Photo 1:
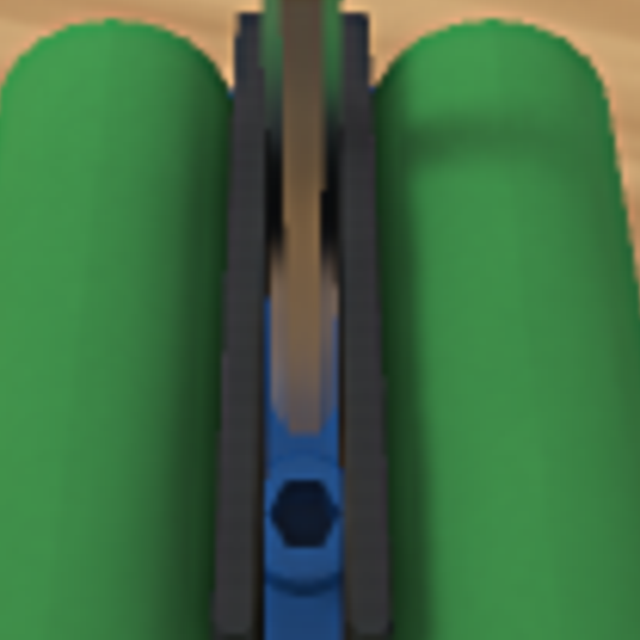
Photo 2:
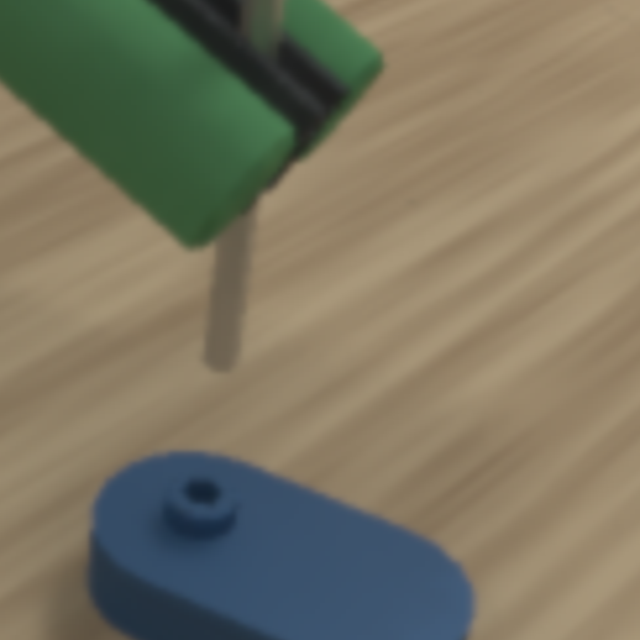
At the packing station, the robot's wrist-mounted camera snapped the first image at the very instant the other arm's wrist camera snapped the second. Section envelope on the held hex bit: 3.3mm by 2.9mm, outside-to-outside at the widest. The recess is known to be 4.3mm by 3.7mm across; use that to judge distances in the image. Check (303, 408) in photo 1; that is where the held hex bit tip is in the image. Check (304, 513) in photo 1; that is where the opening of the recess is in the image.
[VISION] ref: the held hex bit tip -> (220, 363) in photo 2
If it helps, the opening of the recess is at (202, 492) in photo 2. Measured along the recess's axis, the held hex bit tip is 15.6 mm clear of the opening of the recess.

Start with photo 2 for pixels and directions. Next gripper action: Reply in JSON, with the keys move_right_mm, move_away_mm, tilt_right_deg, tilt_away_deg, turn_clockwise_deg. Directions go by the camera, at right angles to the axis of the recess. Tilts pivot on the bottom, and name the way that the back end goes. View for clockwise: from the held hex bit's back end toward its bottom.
{"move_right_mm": -0.2, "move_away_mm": 0.1, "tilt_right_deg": 0, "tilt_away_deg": 0, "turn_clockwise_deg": -1}
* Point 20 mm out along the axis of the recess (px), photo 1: (303, 381)
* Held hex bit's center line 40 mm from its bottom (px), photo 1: (302, 56)
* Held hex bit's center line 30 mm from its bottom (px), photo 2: (255, 73)
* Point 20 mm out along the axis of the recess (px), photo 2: (223, 323)
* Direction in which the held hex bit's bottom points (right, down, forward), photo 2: [-0.05, 0.76, 0.65]
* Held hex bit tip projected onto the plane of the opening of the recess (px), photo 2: (204, 493)
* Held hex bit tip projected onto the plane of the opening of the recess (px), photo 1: (304, 509)
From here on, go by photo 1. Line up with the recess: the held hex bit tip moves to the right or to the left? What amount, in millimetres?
0.0 mm
